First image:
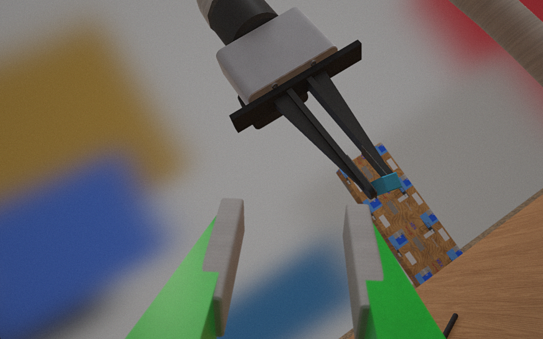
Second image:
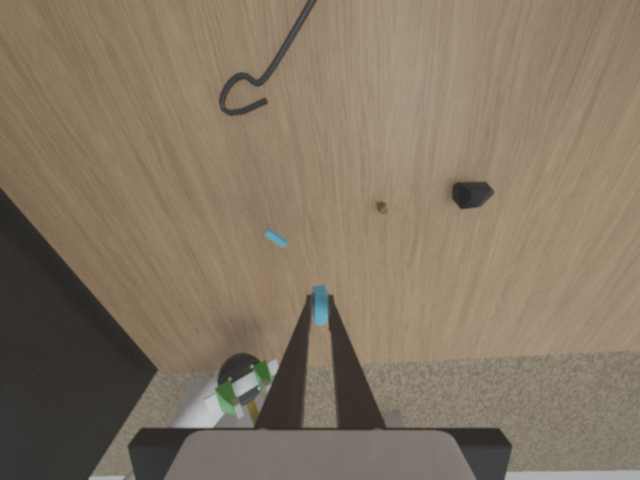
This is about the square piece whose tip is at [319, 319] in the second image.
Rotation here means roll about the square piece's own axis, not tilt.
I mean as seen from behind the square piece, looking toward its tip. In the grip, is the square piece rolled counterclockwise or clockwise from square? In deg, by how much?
Counterclockwise, 12°
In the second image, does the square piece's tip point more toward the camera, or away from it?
Away
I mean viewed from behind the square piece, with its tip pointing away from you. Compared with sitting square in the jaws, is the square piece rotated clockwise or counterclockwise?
Counterclockwise
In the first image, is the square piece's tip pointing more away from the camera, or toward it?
Toward
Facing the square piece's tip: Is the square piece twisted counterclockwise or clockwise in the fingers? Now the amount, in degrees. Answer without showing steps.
Clockwise, 12°
